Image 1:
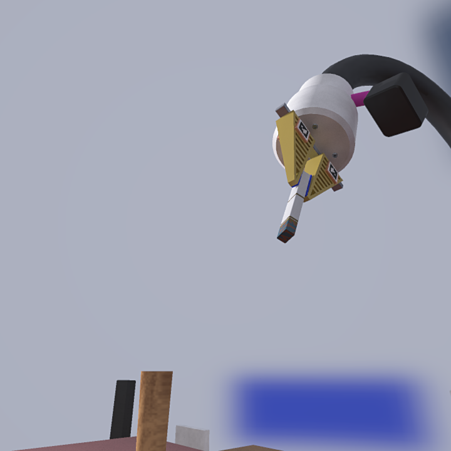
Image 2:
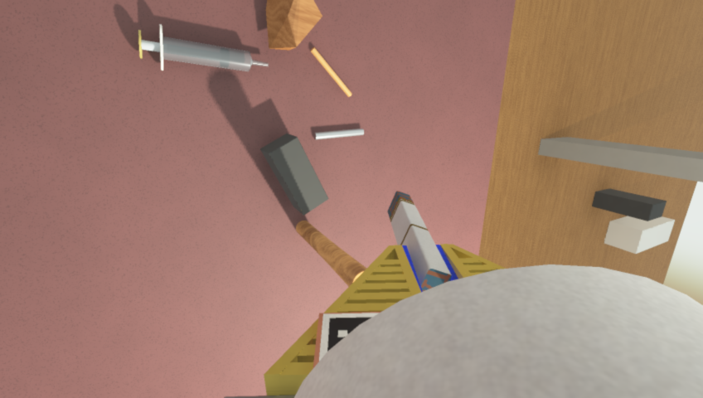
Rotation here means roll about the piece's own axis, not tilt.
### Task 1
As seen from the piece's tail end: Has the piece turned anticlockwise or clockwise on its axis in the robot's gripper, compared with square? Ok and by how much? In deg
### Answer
21.3 degrees clockwise
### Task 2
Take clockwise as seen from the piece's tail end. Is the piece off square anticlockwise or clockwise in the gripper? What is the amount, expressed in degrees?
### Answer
21.3 degrees clockwise
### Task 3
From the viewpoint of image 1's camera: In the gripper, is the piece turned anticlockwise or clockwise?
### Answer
anticlockwise
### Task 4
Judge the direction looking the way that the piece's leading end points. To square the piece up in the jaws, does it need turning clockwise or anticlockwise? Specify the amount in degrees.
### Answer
21.3 degrees anticlockwise
